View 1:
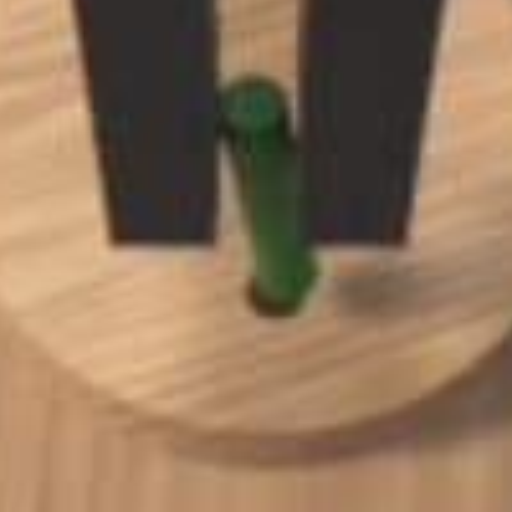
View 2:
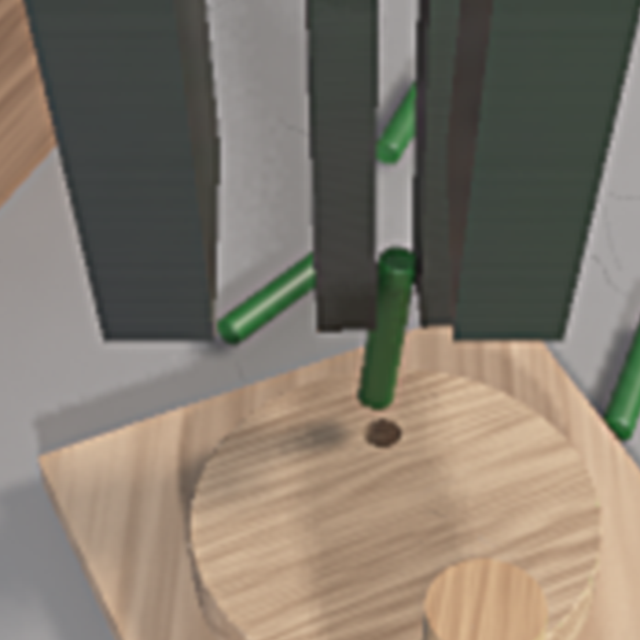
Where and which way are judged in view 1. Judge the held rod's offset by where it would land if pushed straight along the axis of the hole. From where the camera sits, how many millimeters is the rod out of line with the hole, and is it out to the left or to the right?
1.2 mm, to the right
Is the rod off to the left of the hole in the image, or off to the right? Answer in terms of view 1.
It's off to the right.
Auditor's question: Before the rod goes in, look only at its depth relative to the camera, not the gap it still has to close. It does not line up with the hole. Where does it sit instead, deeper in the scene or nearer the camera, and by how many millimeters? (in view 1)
Nearer the camera, 1.6 mm
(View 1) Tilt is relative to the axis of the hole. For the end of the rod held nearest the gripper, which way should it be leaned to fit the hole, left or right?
right
